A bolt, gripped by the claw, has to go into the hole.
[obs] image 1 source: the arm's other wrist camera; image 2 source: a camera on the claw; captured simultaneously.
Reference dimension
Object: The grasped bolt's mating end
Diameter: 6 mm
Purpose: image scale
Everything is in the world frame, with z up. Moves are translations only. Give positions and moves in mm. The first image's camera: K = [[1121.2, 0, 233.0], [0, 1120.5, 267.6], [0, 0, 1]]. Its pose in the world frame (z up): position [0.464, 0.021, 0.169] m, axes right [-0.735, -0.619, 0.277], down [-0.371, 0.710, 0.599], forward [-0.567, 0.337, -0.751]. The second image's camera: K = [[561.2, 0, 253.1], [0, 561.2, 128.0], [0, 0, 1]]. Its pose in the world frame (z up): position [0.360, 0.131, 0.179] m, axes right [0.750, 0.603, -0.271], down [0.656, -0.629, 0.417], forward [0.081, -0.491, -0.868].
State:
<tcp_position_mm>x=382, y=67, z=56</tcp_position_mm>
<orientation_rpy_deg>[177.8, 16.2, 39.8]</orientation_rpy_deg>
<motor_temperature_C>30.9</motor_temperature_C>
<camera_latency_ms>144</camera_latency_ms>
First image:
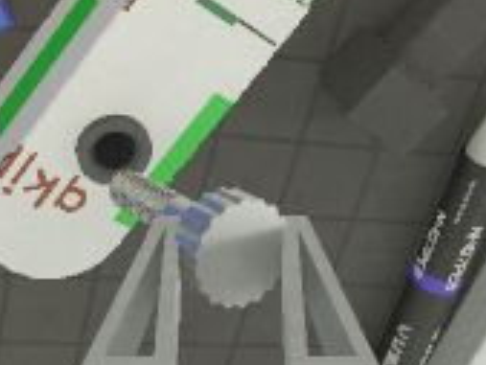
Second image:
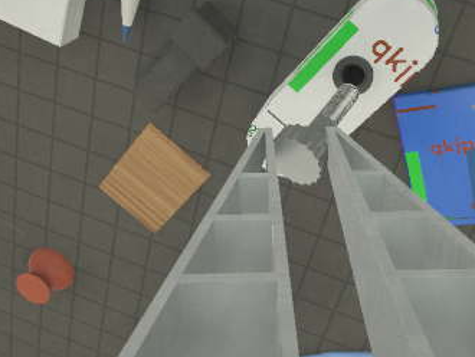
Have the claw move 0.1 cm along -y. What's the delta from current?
x=0, y=-1, z=0

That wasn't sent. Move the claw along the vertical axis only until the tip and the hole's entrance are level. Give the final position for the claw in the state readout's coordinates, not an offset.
x=382, y=67, z=46
